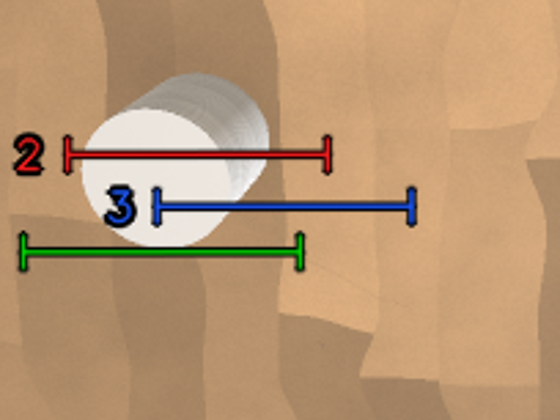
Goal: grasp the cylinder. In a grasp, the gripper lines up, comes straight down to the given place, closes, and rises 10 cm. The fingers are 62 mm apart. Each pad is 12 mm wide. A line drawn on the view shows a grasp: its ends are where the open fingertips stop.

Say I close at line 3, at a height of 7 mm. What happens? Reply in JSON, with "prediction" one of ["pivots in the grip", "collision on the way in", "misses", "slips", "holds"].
{"prediction": "collision on the way in"}
